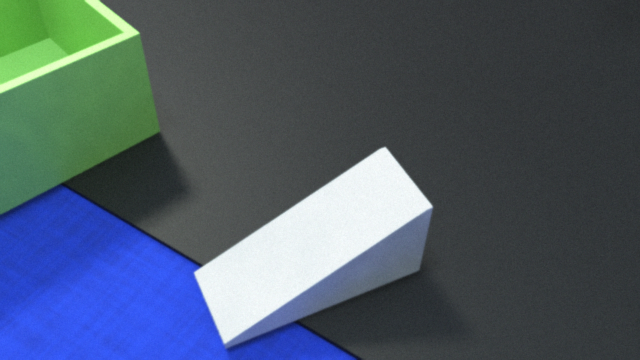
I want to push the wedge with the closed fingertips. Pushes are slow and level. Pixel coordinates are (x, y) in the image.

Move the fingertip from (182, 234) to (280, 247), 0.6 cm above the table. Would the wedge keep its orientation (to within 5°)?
No
